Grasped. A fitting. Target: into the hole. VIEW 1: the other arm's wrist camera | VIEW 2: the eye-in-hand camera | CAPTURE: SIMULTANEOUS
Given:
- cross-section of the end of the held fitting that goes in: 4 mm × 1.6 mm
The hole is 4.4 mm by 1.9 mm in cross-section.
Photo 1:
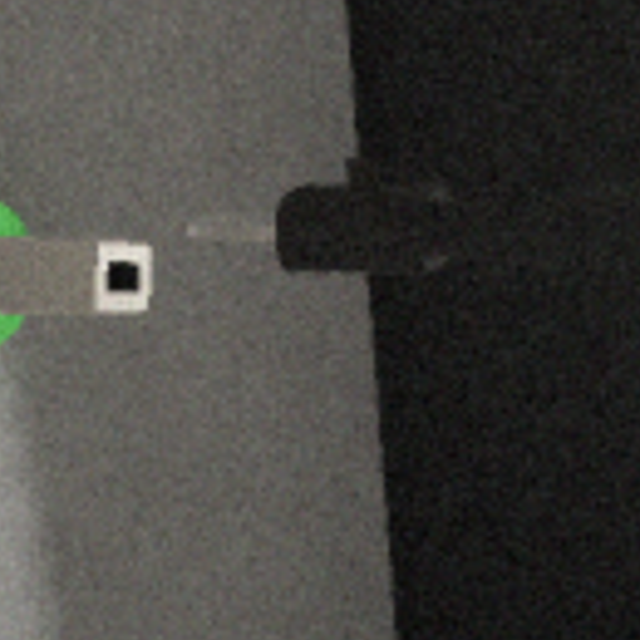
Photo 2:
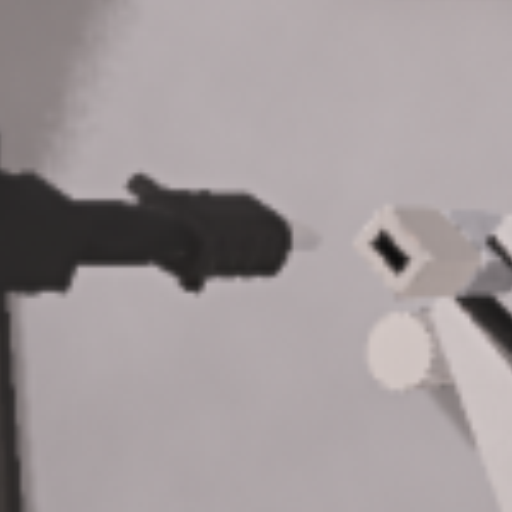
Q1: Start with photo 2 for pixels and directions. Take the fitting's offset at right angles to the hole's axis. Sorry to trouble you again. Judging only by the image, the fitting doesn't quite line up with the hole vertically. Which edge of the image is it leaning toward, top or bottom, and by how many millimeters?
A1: Top, 2 mm
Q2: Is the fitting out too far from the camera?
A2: Yes
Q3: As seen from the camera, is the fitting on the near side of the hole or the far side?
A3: far
